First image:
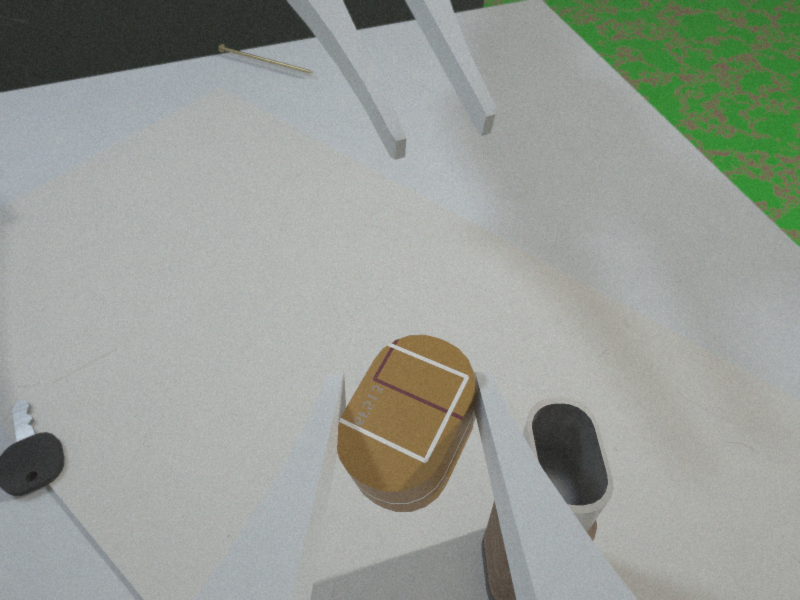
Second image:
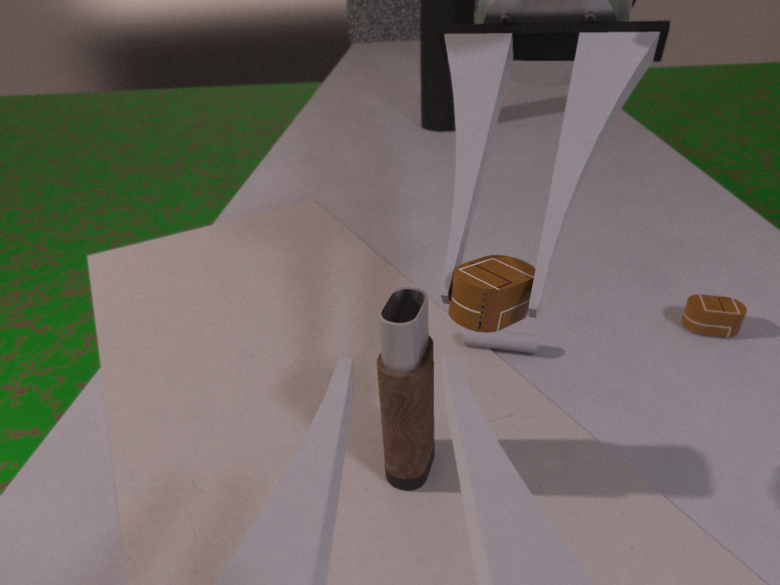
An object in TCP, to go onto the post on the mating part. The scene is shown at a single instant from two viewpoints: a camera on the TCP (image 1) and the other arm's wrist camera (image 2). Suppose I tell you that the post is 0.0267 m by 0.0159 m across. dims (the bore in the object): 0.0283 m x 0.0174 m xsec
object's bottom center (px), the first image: (414,436)
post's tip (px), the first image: (568,451)
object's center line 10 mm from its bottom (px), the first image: (409,419)
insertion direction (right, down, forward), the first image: [0.02, 0.63, 0.78]
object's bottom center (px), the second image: (488,312)
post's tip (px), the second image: (403,305)
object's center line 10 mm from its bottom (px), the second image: (493,287)
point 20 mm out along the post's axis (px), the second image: (401,260)
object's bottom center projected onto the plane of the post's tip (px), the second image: (487,322)
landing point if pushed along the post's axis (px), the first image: (414,445)

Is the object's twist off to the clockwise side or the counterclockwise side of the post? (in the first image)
clockwise

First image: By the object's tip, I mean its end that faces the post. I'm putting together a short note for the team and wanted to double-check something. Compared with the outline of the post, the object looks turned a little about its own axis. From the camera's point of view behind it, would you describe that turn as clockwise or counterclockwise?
Clockwise

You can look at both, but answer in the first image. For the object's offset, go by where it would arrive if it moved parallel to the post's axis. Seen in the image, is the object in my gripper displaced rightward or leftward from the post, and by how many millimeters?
Leftward, 32 mm

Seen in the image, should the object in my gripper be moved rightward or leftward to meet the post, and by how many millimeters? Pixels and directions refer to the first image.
Rightward, 32 mm

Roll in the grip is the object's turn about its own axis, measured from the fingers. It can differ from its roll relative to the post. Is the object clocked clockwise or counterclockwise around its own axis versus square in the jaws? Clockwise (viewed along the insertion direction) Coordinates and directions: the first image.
clockwise

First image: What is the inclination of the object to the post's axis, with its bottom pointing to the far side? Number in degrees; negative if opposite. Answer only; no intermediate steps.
8

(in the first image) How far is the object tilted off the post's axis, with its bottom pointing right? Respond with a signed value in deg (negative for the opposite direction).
3

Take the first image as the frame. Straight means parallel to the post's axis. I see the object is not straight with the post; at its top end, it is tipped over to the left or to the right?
It is tipped to the left.
